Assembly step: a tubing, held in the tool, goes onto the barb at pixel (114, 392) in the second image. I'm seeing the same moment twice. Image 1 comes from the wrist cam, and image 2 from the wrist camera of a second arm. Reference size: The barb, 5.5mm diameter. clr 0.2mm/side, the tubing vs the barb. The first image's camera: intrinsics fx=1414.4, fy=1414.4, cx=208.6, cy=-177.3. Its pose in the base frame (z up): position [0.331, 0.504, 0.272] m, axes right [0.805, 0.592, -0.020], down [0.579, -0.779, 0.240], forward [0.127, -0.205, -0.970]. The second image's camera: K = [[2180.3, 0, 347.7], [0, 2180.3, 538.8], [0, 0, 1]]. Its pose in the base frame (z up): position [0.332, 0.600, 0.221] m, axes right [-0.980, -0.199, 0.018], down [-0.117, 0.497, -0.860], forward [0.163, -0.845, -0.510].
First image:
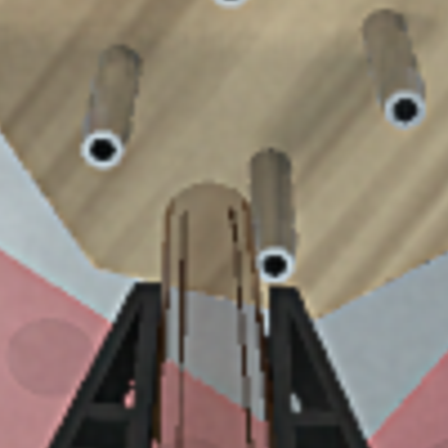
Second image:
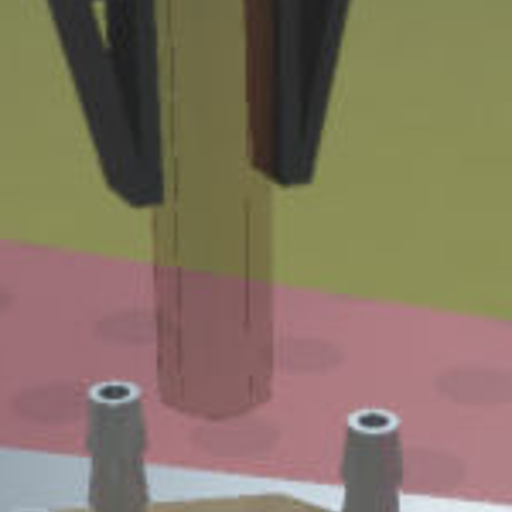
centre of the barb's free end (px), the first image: (274, 265)
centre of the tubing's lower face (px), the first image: (208, 223)
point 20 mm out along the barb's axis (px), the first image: (279, 381)
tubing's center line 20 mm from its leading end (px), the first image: (211, 321)
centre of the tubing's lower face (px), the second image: (215, 391)
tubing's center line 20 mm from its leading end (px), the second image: (211, 174)
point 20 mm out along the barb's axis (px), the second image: (105, 171)
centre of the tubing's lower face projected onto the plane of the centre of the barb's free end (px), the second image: (215, 406)
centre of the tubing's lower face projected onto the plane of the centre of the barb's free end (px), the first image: (208, 216)
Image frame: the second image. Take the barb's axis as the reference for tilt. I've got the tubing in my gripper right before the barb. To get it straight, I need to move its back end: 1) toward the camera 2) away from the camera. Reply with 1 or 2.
2
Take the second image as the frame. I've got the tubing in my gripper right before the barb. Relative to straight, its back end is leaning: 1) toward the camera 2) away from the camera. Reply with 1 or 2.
1
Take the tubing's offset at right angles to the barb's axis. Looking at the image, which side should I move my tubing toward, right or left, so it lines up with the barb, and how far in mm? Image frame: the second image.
Left, 9 mm
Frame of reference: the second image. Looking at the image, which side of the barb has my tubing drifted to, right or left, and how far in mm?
Right, 9 mm
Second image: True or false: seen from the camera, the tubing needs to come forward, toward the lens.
False
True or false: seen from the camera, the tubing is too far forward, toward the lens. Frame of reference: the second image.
True
